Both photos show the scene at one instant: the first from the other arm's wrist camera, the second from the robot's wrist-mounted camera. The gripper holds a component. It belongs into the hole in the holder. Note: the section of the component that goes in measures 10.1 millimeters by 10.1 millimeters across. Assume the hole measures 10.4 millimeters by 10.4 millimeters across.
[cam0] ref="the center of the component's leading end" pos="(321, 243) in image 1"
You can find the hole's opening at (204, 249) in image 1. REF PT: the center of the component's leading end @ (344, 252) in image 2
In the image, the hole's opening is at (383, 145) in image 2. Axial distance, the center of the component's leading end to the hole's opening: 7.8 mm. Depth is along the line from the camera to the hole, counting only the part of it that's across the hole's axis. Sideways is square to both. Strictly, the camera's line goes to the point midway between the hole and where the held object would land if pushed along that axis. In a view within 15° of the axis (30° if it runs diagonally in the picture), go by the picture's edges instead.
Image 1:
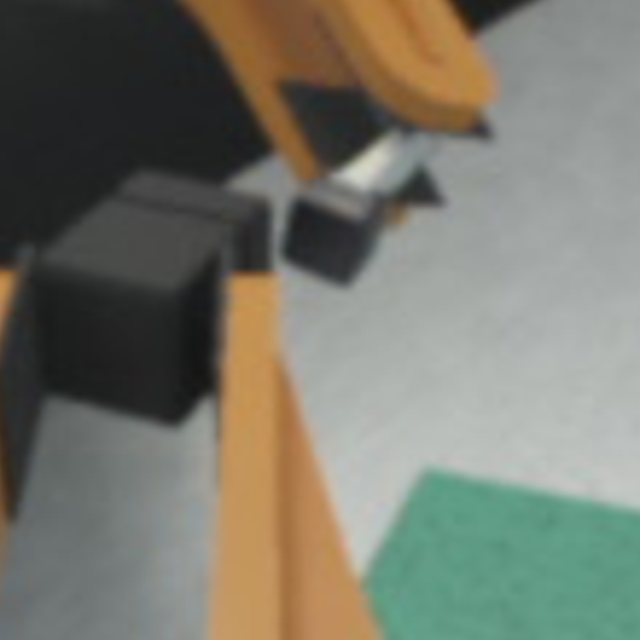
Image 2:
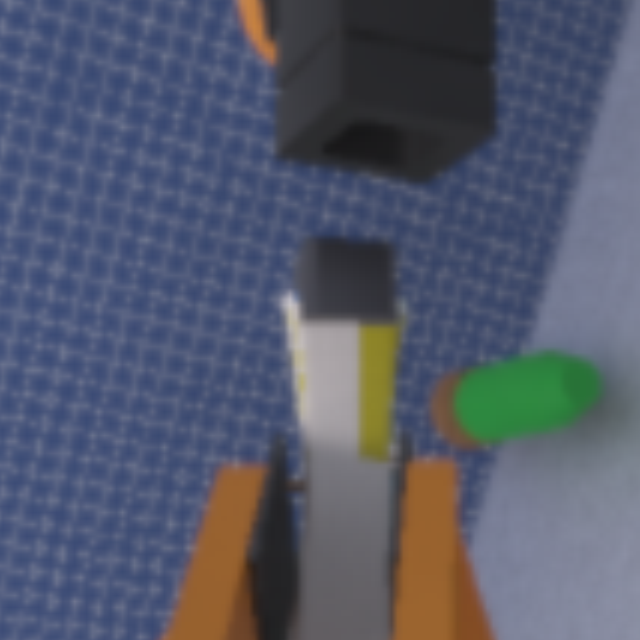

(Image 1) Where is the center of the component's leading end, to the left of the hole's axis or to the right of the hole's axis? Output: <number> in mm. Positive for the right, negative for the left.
9.5
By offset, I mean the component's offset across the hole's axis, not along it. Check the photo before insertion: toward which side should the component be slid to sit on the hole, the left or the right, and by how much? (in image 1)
The left, 9.5 mm
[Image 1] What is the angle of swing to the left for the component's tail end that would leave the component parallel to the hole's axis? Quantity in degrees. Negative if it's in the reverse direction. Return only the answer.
0
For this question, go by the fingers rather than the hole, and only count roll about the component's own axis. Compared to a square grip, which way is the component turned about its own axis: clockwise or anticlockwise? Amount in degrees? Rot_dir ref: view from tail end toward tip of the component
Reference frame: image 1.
clockwise, 15 degrees
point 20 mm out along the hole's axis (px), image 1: (273, 179)
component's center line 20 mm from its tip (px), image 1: (378, 176)
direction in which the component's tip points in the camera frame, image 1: [-0.37, 0.50, -0.78]
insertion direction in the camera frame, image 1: [-0.38, 0.50, -0.77]
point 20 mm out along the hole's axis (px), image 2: (383, 340)
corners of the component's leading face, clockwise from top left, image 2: (305, 235), (398, 241), (381, 268), (293, 263)
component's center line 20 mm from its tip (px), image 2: (346, 438)
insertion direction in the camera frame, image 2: [-0.01, -0.99, 0.13]
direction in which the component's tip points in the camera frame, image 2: [-0.02, -0.99, 0.14]
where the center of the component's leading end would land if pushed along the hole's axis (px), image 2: (345, 181)
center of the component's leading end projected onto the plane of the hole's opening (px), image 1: (294, 273)
